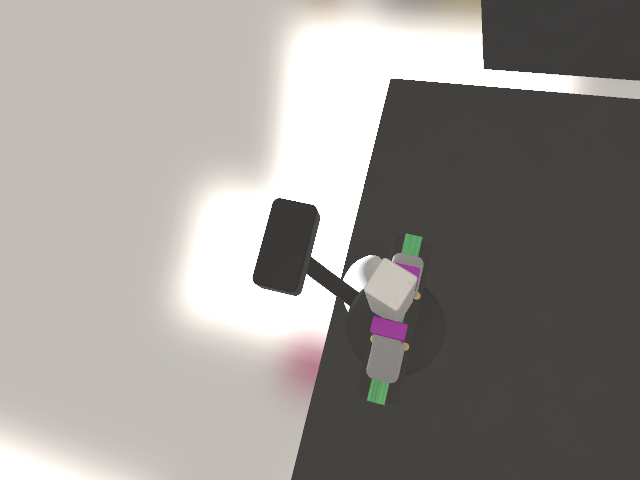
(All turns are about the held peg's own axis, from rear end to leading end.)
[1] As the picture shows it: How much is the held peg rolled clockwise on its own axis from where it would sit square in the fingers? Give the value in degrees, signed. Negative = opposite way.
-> +19
